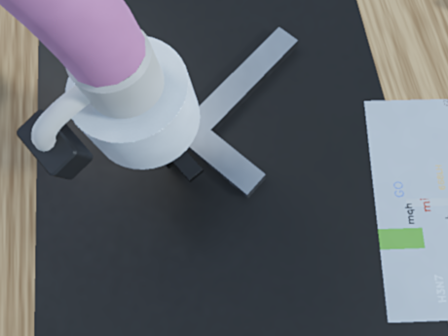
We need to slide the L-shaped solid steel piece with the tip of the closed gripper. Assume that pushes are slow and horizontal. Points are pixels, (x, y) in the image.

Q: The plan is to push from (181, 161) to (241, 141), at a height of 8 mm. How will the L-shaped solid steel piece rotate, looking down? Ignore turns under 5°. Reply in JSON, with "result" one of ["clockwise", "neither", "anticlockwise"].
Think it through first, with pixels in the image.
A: In the image, it goes mostly right.
The center of mass is at (235, 109).
The push's line passes below the center of mass.
Pushing right, below the center of mass, turns it counterclockwise.
Answer: {"result": "anticlockwise"}
